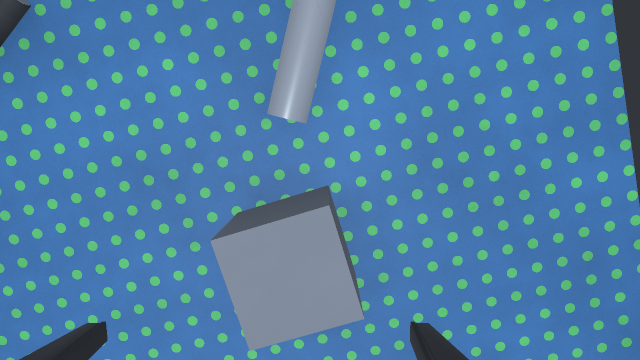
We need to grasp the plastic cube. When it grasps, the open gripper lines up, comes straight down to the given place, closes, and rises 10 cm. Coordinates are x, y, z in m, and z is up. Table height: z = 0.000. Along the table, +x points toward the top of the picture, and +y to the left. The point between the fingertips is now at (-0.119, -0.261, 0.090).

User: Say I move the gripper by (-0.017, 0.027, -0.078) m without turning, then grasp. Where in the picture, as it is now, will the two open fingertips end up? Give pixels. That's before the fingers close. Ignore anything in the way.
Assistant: (141, 281) and (325, 281)

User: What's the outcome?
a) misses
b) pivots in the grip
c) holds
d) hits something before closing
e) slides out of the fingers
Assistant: d

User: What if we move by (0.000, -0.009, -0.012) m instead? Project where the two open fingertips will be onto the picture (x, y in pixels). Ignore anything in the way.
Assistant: (152, 313) and (430, 313)

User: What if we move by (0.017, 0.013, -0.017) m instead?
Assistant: (94, 262) and (365, 261)

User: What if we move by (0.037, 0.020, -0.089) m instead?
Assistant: (158, 176) and (338, 175)

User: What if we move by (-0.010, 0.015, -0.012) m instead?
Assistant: (85, 340) and (358, 340)

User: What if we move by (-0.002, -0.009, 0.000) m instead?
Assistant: (136, 337) and (438, 337)
